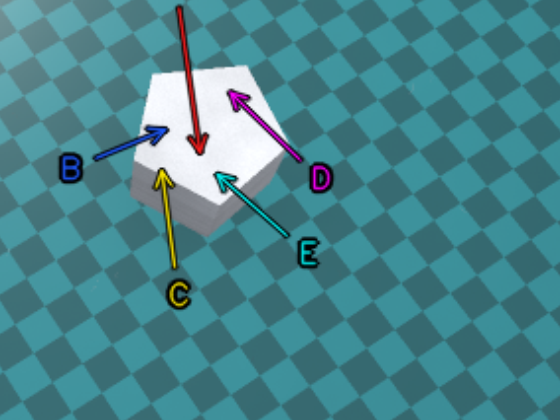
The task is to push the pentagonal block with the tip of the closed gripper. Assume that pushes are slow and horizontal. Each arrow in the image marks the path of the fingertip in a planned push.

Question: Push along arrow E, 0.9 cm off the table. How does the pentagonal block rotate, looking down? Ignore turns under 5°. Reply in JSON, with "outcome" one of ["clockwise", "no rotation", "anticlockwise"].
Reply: {"outcome": "no rotation"}
